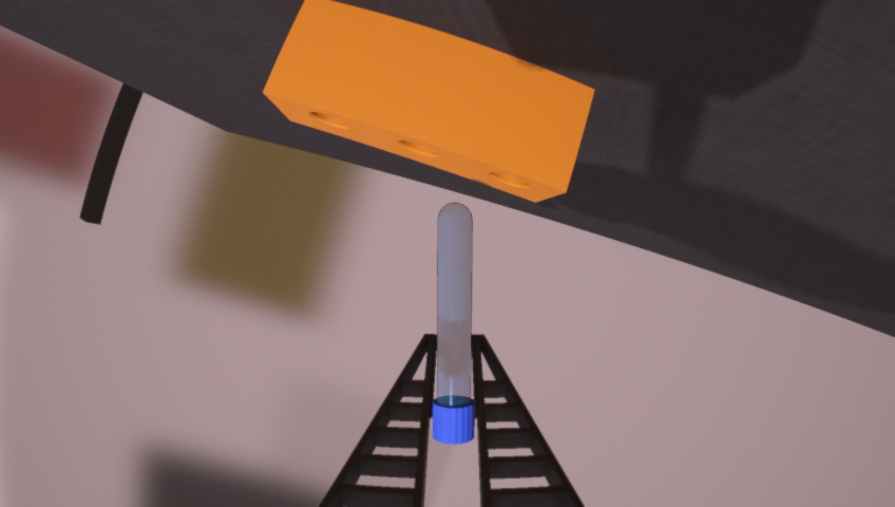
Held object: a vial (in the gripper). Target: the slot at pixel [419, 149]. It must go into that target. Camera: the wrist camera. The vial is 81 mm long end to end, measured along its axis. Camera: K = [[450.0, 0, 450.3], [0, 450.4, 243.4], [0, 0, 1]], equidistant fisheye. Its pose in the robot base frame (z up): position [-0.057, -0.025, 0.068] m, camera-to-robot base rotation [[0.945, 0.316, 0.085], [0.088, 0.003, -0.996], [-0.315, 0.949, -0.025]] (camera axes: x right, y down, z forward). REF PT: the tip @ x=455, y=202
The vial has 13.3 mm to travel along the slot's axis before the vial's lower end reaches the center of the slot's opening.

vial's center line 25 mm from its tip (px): x=454, y=277
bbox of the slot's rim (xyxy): [399, 141, 438, 156]
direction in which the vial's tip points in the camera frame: [0.01, -1.00, 0.03]
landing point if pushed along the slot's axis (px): x=467, y=165
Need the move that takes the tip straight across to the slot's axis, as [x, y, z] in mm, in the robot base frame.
[-17.3, 0.6, 0.0]
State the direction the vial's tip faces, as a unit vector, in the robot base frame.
[-0.31, -0.03, -0.95]
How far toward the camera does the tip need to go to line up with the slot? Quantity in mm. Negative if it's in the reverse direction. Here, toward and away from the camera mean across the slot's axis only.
1
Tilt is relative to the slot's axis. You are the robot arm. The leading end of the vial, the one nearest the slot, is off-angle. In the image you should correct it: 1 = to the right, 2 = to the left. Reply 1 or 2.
1
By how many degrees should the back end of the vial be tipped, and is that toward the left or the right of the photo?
17.9°, toward the left.
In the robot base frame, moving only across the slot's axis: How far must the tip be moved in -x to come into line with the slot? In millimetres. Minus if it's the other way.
17
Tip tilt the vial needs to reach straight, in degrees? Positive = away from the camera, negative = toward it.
-1.8°
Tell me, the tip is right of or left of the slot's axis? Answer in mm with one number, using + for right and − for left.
17
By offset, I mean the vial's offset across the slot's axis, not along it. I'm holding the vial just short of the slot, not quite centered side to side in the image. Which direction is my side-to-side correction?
Leftward.
